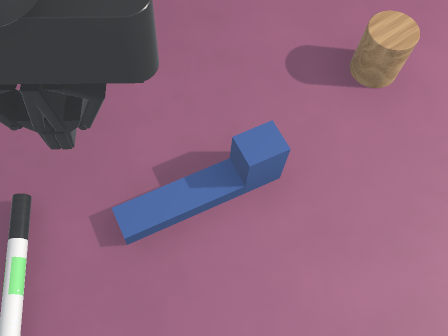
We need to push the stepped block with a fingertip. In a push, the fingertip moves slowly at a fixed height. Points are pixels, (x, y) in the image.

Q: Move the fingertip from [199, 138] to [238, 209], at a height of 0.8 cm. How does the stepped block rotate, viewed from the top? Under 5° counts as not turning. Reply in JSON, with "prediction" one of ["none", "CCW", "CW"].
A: {"prediction": "CW"}
